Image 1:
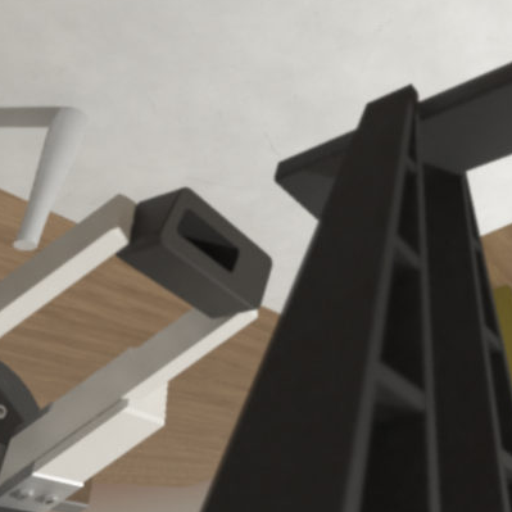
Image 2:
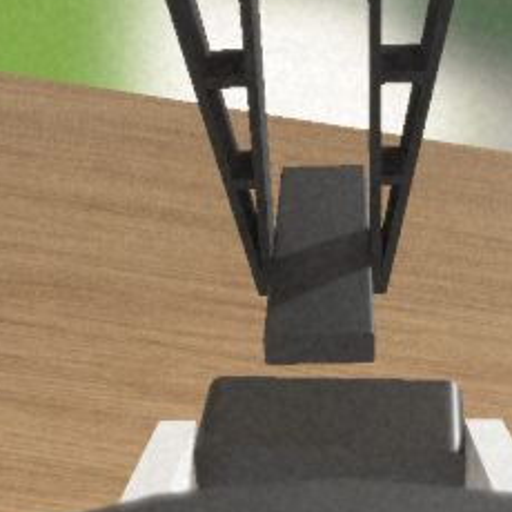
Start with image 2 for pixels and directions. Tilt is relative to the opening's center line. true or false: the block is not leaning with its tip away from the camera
true
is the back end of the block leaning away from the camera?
yes
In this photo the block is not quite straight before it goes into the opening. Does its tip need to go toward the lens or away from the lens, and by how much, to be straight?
Away from the lens, 3°
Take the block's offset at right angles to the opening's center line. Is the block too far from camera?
Yes
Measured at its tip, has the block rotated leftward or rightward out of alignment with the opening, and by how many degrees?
Rightward, 3°
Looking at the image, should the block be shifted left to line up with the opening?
Yes
